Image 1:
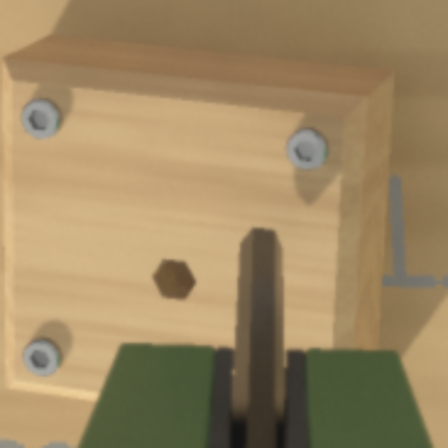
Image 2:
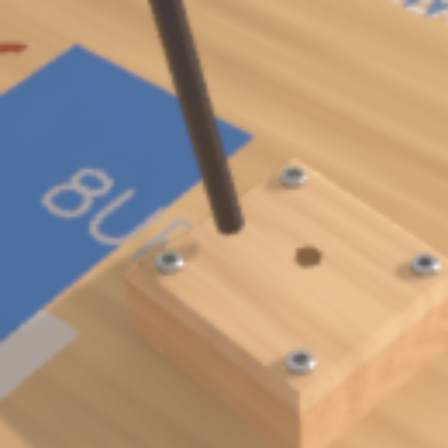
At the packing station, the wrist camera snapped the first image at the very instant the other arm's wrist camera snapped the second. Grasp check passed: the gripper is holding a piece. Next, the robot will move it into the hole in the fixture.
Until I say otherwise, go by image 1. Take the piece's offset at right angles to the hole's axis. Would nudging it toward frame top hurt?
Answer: Yes
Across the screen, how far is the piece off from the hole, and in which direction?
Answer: 10.8 mm to the right
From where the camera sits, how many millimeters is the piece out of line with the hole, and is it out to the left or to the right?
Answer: 10.8 mm, to the right
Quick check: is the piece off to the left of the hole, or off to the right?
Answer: It's off to the right.
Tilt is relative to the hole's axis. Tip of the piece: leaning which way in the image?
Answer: Left
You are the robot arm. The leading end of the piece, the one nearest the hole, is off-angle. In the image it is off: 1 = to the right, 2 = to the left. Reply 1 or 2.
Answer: 2
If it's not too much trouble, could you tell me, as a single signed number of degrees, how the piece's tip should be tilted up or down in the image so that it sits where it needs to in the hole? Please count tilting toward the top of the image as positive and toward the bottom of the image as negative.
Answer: -2°
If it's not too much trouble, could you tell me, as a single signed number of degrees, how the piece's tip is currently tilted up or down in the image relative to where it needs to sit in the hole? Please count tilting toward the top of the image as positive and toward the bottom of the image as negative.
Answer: +2°
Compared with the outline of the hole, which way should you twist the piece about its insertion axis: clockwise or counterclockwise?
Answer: Twist it counterclockwise.
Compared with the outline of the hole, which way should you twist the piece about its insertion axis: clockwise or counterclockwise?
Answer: Twist it counterclockwise.
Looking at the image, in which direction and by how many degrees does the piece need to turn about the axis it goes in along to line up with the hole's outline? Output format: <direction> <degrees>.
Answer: counterclockwise 6
